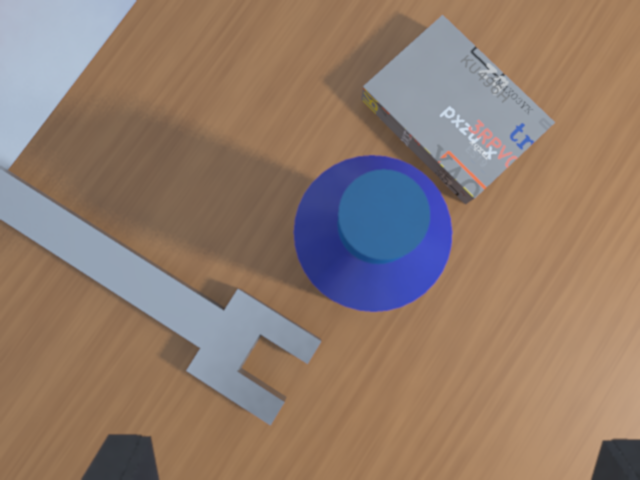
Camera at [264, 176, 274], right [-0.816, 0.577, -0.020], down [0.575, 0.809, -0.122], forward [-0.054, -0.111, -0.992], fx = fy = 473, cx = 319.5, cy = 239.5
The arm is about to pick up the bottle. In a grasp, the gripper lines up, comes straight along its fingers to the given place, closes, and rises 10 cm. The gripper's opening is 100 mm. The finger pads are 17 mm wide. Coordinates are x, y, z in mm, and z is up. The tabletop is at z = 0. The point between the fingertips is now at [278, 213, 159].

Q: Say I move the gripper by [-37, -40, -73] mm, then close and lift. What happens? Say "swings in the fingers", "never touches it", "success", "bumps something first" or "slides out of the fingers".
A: success

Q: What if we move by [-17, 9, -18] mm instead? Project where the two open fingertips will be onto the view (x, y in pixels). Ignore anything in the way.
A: [251, 430] and [628, 434]

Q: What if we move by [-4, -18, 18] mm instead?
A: [92, 404] and [602, 408]
